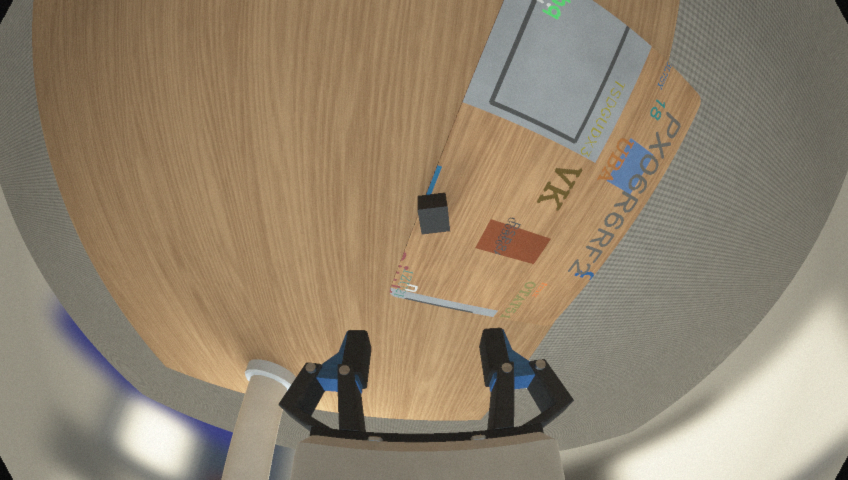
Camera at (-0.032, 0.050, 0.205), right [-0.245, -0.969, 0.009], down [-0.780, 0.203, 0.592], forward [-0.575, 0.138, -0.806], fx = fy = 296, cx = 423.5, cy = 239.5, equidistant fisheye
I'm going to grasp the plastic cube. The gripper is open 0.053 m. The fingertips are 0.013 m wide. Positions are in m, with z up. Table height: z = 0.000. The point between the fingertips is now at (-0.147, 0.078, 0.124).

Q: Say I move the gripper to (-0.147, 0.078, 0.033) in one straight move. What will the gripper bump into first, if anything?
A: Nothing
